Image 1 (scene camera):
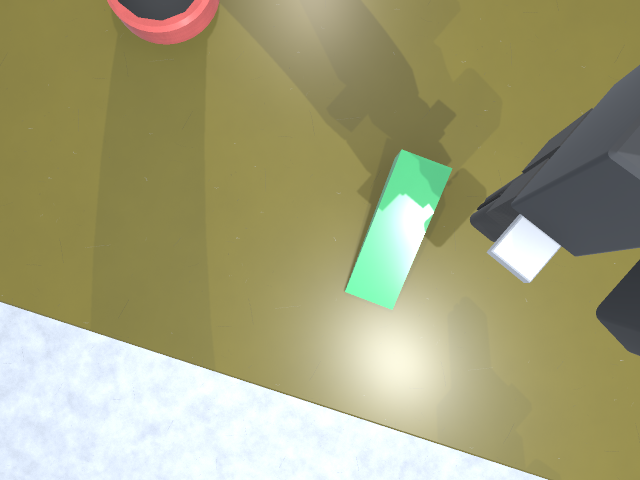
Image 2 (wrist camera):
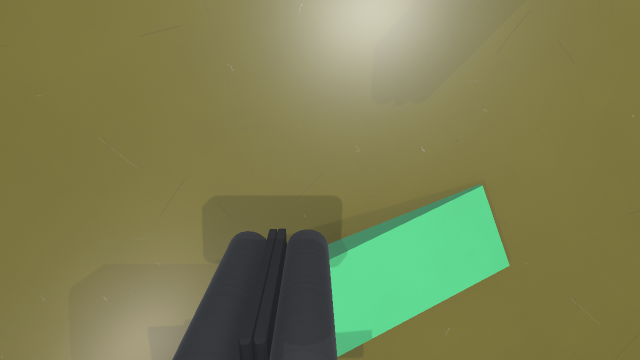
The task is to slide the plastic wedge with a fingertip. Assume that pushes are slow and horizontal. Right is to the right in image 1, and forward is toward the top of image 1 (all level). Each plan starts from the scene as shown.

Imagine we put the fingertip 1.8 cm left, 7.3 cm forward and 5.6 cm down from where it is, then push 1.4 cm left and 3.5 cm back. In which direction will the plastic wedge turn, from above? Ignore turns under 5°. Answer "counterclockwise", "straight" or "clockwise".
straight

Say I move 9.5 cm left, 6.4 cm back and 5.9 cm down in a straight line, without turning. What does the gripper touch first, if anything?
Nothing

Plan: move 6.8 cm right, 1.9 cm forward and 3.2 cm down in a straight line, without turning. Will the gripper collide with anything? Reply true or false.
false
